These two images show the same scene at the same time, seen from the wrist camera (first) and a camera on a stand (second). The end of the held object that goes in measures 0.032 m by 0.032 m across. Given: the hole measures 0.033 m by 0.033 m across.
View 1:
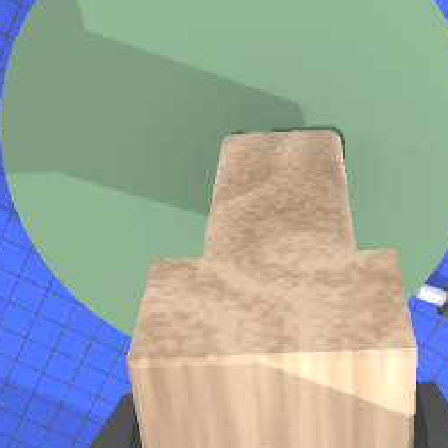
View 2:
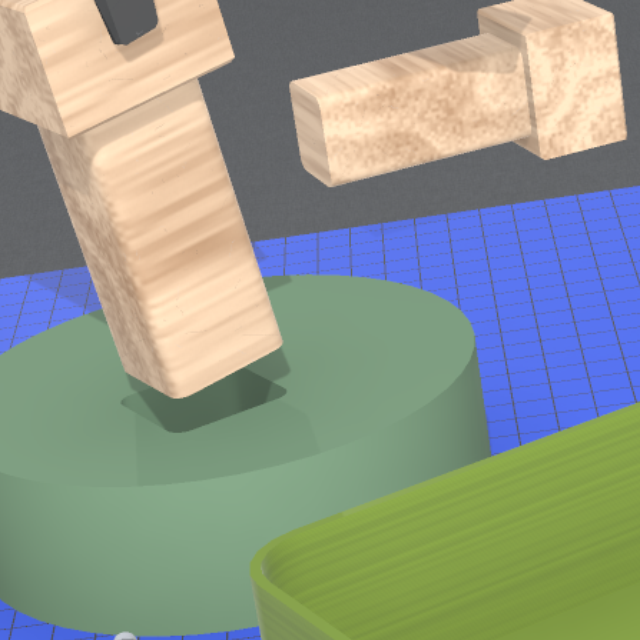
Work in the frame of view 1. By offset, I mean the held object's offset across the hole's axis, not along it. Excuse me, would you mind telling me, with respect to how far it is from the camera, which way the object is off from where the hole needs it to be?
Too near the camera
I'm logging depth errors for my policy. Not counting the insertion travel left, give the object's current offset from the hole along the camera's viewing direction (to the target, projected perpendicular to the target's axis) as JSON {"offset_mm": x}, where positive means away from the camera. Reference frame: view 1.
{"offset_mm": -2.3}
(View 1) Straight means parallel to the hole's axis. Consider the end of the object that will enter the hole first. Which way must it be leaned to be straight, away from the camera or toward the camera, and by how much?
Away from the camera, 9°
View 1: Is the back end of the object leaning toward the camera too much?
No
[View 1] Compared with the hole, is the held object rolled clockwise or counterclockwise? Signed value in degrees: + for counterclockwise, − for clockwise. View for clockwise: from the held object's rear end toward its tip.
0
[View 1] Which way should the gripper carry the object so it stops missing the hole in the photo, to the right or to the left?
It should carry it to the right.
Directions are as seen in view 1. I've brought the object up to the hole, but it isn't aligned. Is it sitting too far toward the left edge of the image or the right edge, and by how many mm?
The left edge, 1.2 mm
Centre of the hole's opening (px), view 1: [288, 184]
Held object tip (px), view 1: [283, 187]
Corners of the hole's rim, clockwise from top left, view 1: [225, 130], [344, 124], [347, 236], [234, 241]
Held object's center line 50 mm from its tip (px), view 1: [282, 285]
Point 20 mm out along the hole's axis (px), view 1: [287, 207]
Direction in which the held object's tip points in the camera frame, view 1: [-0.01, -0.52, 0.85]
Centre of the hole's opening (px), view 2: [203, 396]
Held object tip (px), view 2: [202, 355]
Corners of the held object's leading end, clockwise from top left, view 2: [119, 368], [226, 312], [288, 342], [178, 401]
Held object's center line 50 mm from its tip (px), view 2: [141, 174]
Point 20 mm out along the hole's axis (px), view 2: [189, 321]
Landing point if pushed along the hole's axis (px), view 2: [209, 392]
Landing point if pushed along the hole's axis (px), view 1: [284, 176]
